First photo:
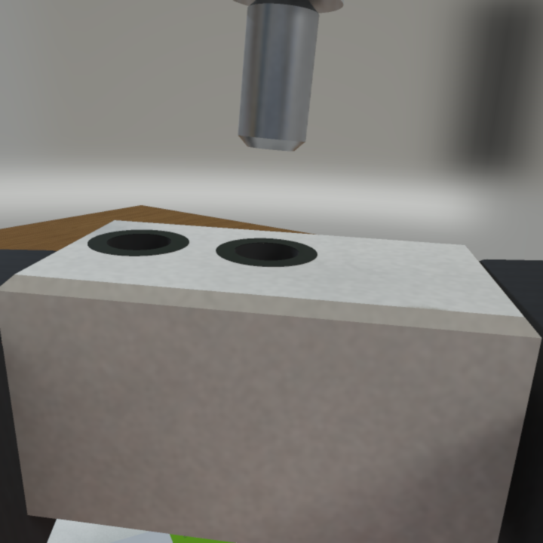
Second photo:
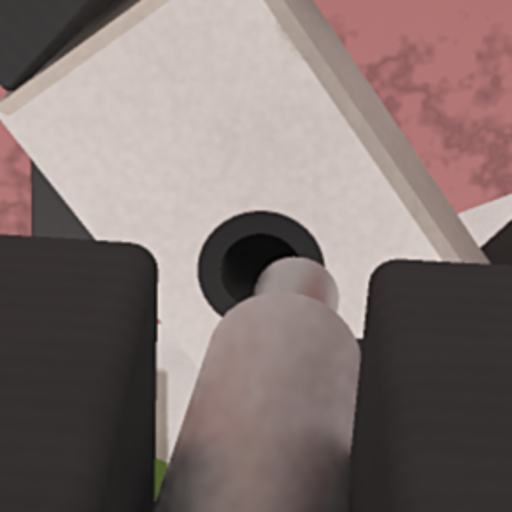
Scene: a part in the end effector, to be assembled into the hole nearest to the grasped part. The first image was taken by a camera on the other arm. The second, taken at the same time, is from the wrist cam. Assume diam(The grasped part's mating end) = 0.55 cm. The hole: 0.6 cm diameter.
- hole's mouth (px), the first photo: (266,251)
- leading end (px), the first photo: (270,148)
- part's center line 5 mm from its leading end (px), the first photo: (276,83)
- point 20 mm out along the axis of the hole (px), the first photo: (276,14)
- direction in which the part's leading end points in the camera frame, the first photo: [-0.09, 0.96, 0.26]
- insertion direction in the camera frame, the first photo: [-0.04, 0.95, 0.31]
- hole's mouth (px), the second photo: (261,271)
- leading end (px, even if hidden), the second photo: (297,292)
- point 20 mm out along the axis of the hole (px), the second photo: (253,395)
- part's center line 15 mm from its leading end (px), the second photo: (277,395)
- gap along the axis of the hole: 9.7 mm
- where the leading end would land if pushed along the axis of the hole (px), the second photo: (297,241)
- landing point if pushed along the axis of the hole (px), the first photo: (266,262)
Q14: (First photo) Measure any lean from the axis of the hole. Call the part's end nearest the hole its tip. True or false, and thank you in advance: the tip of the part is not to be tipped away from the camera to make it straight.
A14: False
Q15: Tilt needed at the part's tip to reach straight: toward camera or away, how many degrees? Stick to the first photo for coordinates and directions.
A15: Away, 3°
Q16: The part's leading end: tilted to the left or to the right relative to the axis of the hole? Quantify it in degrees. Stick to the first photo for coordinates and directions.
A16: 3° left
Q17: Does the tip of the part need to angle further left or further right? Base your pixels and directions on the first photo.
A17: Further right
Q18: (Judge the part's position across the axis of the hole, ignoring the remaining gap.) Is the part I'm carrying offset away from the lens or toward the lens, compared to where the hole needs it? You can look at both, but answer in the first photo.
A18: It's offset toward the lens.
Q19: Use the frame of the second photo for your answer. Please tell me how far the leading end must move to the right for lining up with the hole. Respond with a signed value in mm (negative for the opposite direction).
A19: -2.6
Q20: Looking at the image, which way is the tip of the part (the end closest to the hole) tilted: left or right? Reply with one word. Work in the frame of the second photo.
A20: right
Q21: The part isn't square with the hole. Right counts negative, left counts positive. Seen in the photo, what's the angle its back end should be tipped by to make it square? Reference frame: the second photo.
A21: -4°
